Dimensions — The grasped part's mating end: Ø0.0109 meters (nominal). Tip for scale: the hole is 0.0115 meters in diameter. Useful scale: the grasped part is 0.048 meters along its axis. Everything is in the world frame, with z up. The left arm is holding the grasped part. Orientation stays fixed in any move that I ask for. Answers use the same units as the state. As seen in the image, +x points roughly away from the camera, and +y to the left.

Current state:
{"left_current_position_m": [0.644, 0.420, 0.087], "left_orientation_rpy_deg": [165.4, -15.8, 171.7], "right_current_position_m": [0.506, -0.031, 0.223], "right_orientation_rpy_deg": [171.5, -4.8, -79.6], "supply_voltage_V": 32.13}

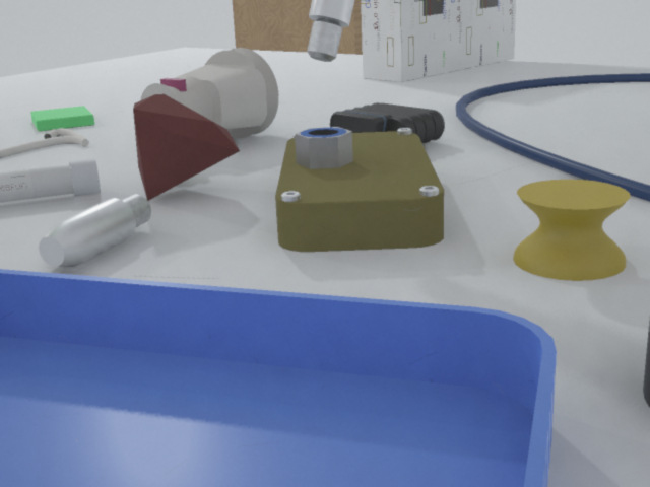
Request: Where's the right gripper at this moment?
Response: [0.506, -0.031, 0.223]
